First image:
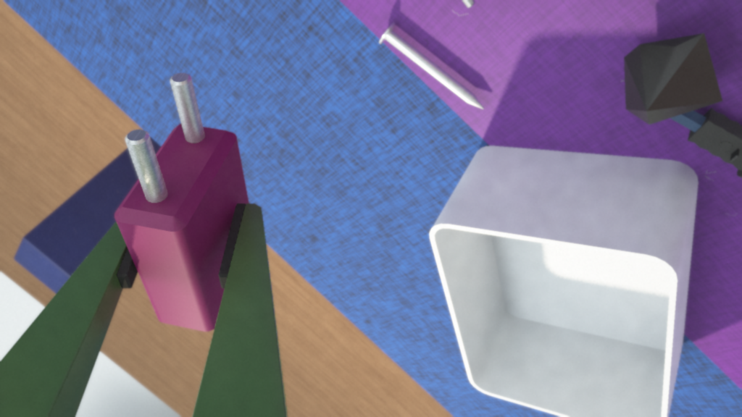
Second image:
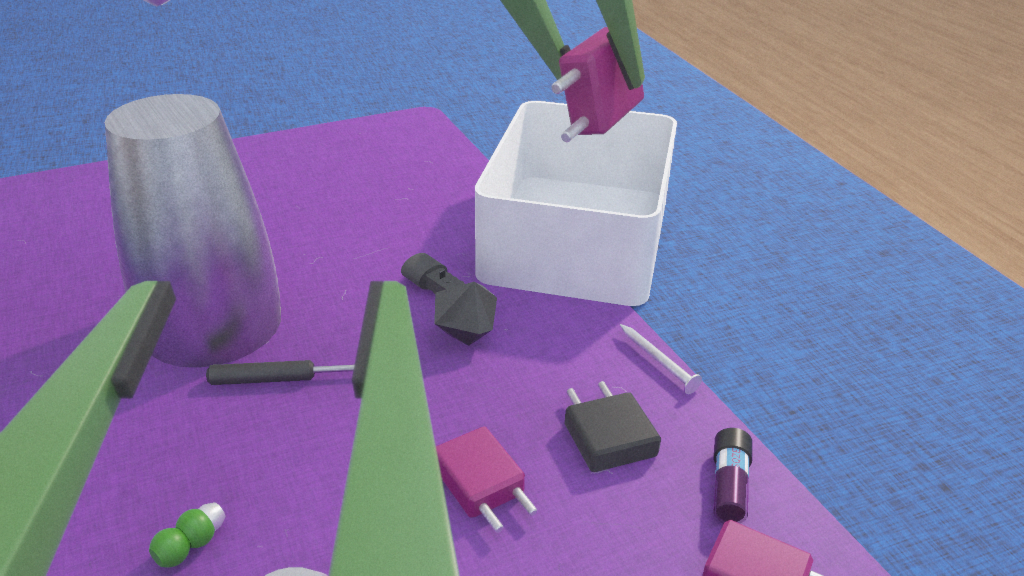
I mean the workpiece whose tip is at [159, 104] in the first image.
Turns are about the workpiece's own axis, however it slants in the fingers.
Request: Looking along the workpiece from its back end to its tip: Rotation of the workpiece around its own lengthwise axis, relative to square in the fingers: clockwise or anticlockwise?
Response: Anticlockwise

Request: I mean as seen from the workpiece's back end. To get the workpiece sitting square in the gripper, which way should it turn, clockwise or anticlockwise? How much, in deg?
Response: Clockwise, 13 deg

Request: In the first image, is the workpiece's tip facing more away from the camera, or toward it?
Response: Toward

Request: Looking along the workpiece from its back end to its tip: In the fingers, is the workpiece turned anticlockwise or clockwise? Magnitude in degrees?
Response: Anticlockwise, 13 deg
